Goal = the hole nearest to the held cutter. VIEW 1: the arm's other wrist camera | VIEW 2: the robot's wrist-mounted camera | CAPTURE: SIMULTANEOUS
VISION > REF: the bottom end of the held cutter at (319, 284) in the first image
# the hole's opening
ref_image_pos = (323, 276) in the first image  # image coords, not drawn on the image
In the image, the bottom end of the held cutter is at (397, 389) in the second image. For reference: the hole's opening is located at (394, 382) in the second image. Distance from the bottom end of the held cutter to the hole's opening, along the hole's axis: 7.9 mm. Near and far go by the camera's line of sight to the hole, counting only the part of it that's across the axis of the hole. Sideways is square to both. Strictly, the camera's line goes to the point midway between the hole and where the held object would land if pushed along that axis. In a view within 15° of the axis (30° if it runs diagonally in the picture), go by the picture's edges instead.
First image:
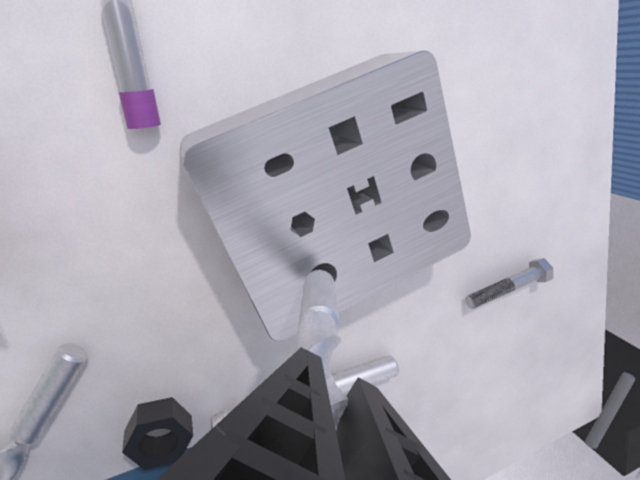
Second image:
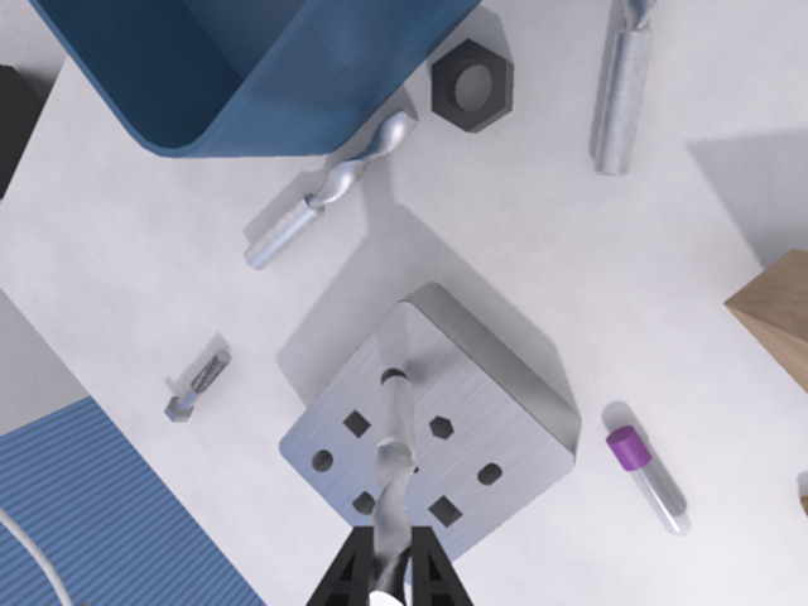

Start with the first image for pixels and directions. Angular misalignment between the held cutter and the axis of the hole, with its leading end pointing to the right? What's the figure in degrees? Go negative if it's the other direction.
9
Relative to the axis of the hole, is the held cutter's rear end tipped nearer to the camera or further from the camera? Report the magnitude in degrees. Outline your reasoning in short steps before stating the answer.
Leading end at (319, 284)
50 mm back along its center line: (319, 336)
If it were straight, that would be at (379, 364)
The difference has a component of 50.1 px nearer to the camera
At about 2.96 px/mm, that's 50.1 / 2.96 = 16.9 mm
Its rear end leans asin(16.9 / 50) = 20° that way, so its leading end points further from the camera
=> 20 degrees nearer
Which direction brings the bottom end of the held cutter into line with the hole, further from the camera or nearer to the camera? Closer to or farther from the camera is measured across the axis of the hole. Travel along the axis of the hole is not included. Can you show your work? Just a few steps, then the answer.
The first image: leading end at (319, 284), hole at (323, 276)
The second image: leading end at (397, 389), hole at (394, 382)
Let g be the gap along the axis, d the offset away from the first image's camera, and s the offset to the right in the first image
s ≈ -3.0 mm
In the first image it looks 1.3 mm out along the axis: 0.53 g + 0.85 d + 0.01 s = 1.3
In the second image it looks 2.4 mm across the axis (down is positive): -0.96 d + 0.27 s = 2.4
Solving: g = 7.9 mm, d = -3.3 mm
=> Further
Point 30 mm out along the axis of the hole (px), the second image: (358, 418)
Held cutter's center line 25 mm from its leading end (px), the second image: (396, 423)
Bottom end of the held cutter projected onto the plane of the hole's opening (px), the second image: (405, 381)
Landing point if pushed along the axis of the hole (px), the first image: (312, 275)
